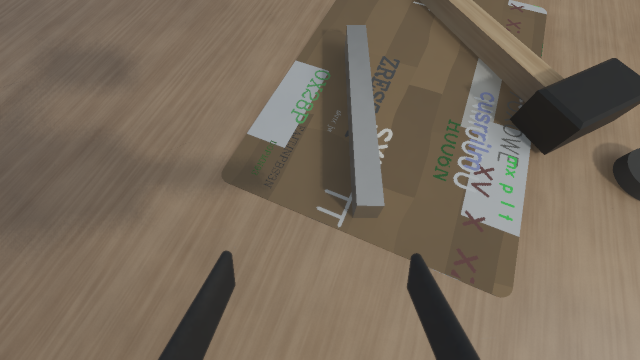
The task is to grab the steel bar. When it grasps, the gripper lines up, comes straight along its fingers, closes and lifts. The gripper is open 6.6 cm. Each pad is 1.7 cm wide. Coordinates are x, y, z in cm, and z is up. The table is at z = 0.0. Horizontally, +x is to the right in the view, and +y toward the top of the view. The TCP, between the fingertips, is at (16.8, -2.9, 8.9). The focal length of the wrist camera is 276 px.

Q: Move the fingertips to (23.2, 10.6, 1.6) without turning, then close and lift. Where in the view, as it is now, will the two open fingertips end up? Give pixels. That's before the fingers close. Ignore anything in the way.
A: (357, 112) and (436, 113)

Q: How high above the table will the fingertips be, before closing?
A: 1.6 cm

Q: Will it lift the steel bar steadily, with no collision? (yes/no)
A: no
